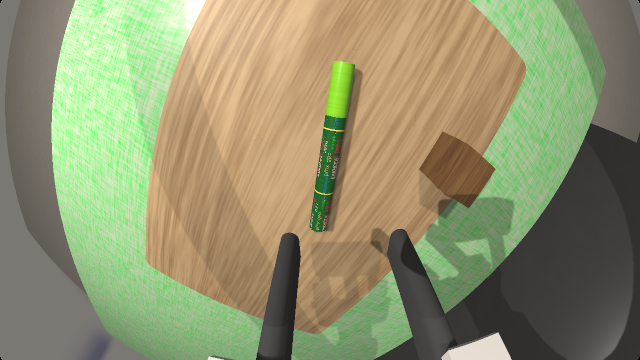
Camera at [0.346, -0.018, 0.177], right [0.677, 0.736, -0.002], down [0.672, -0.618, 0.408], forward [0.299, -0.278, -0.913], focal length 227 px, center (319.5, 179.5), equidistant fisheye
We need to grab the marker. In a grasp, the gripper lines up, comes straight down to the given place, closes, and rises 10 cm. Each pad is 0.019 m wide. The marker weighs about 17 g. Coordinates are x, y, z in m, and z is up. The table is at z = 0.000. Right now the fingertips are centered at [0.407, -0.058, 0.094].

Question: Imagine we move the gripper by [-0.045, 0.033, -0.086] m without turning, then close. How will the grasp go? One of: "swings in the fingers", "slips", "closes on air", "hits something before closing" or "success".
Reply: success

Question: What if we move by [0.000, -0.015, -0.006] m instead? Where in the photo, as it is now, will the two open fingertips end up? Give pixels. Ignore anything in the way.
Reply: [282, 252] and [362, 250]

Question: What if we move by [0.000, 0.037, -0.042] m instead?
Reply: [350, 166] and [417, 165]

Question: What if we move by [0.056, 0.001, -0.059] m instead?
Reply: [356, 236] and [406, 233]

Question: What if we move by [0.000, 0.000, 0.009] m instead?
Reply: [298, 260] and [392, 256]
